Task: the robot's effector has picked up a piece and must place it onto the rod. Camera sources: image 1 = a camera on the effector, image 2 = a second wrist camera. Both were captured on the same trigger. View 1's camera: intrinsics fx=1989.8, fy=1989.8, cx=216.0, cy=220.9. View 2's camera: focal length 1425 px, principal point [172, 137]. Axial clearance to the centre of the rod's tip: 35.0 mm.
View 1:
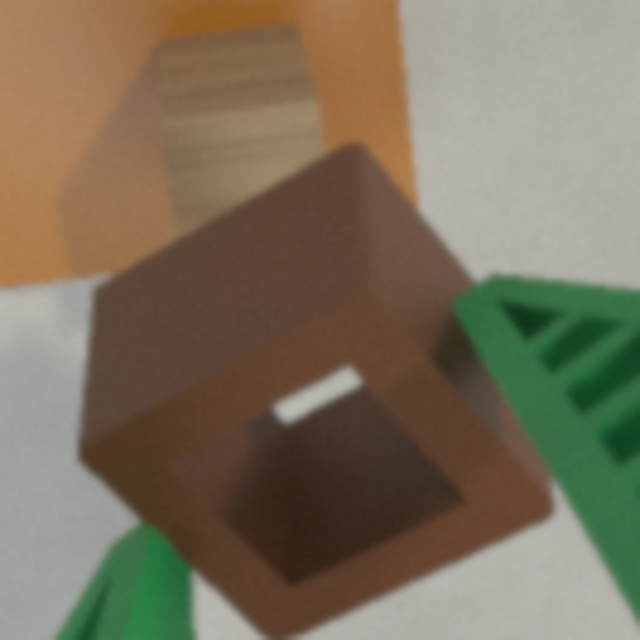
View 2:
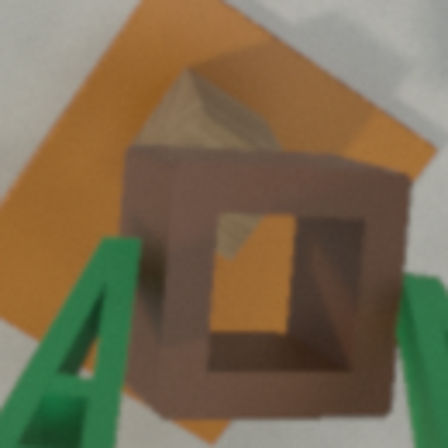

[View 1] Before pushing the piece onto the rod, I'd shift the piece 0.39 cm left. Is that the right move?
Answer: Not yet. Swing the piece's back end 5° right and 15° towards the camera, pivoting on its leading end. Turn it 29° clockwise, as seen from its back end. Then make that move, and push it straight on.
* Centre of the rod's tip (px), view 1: [248, 185]
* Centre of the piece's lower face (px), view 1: [311, 319]
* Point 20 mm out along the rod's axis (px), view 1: [257, 259]
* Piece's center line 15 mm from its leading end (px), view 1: [316, 440]
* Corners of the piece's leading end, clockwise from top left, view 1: [85, 289], [357, 133], [533, 348], [271, 481]
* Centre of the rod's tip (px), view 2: [218, 188]
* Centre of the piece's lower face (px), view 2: [226, 261]
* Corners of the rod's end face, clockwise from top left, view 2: [205, 114], [296, 174], [231, 261], [141, 203]
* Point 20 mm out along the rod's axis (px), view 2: [236, 236]
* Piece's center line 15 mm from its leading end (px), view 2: [270, 285]
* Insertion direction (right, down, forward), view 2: [-0.08, -0.28, 0.96]
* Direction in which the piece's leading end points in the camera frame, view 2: [-0.30, -0.09, 0.95]
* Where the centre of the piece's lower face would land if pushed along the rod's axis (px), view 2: [196, 174]
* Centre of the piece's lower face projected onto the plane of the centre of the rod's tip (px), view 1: [286, 180]
